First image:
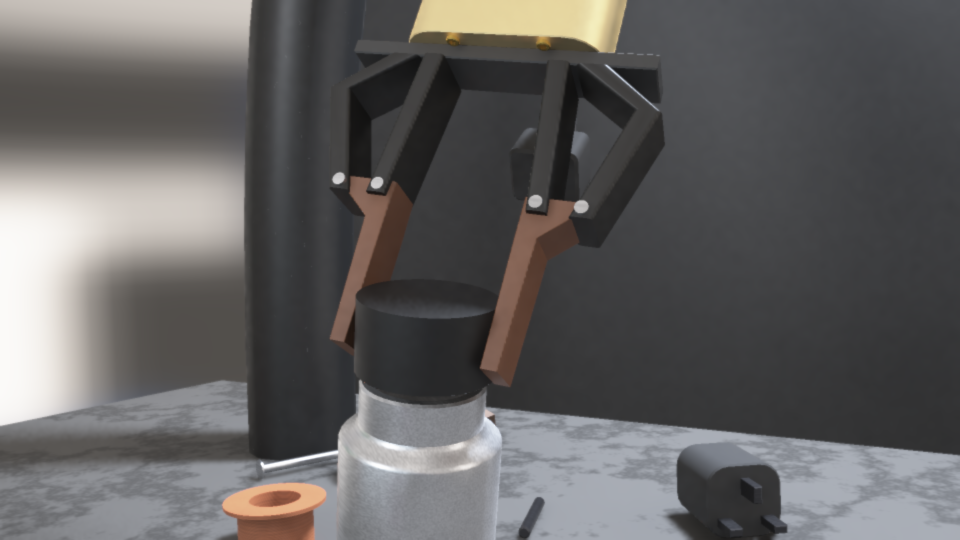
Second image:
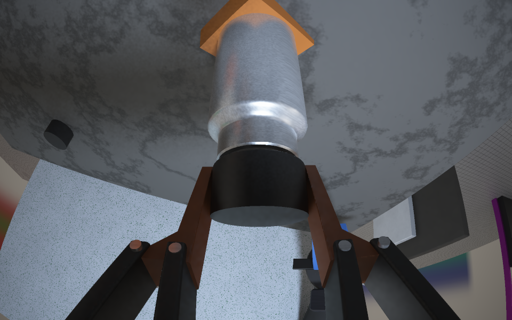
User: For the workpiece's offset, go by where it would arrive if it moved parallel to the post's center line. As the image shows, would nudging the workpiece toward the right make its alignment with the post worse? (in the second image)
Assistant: Yes
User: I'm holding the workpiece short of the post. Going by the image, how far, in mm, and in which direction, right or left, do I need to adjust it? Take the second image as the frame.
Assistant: 0.6 mm, left
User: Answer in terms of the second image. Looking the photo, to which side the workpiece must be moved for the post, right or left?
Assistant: Left
